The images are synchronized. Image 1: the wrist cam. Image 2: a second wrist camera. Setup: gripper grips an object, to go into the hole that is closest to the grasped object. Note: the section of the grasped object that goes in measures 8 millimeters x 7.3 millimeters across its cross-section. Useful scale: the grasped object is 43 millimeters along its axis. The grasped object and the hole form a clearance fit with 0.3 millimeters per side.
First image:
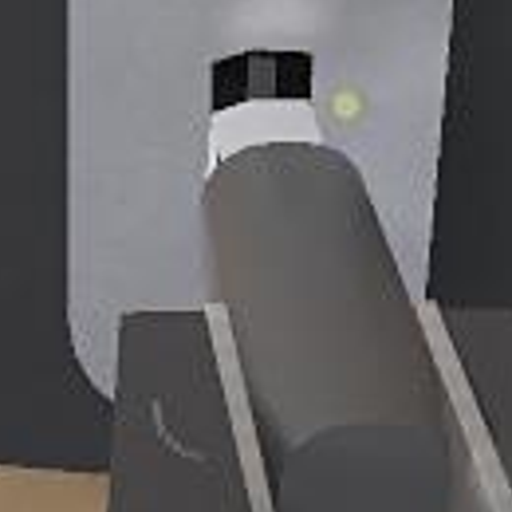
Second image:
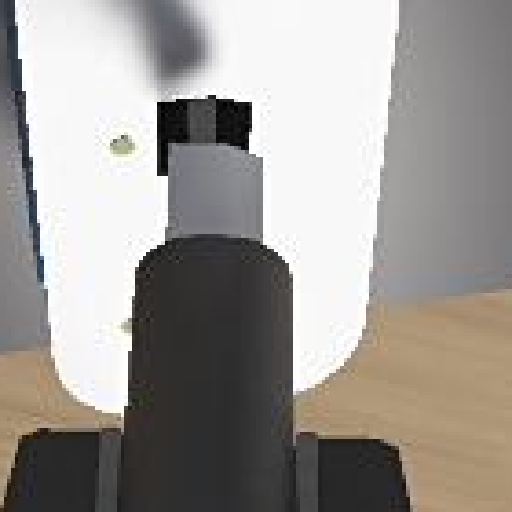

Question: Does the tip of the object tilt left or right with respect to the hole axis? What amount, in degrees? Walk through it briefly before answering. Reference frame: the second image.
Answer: Tip at (216, 178)
30 mm back along its center line: (207, 495)
If it were straight, that would be at (287, 493)
The difference has a component of 78.5 px left
At about 14.73 px/mm, that's 78.5 / 14.73 = 5.3 mm
Its rear end leans asin(5.3 / 30) = 10° that way, so its tip points right
Final answer: Right, 10°
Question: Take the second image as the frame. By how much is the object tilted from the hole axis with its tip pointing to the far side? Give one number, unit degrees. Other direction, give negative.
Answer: 2
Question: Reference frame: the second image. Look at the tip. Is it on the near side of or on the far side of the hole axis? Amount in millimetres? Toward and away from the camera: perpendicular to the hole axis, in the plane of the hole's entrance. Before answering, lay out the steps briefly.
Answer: The second image: tip at (216, 178), hole at (204, 134)
The first image: tip at (256, 145), hole at (260, 99)
Let g be the gap along the axis, d the offset away from the second image's camera, and s the offset to the right in the second image
s ≈ 0.2 mm
In the second image it looks 3.6 mm out along the axis: 0.71 g + 0.7 d = 3.6
In the first image it looks 3.6 mm out along the axis: 0.44 g - 0.88 d + 0.18 s = 3.6
Solving: g = 6.1 mm, d = -1.0 mm
Final answer: Near side, 1.0 mm
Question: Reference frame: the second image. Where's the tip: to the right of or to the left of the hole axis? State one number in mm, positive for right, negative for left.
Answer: 0.2
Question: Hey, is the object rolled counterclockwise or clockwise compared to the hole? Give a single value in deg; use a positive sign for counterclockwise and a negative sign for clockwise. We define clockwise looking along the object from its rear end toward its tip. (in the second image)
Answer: -1
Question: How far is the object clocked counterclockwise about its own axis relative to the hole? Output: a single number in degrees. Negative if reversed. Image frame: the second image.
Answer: -1
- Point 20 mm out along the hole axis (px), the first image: (248, 224)
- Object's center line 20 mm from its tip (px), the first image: (297, 286)
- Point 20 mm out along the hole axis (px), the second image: (246, 322)
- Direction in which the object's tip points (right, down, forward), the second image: [0.03, -0.76, 0.65]
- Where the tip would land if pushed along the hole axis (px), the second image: (204, 125)
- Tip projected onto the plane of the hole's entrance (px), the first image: (259, 110)
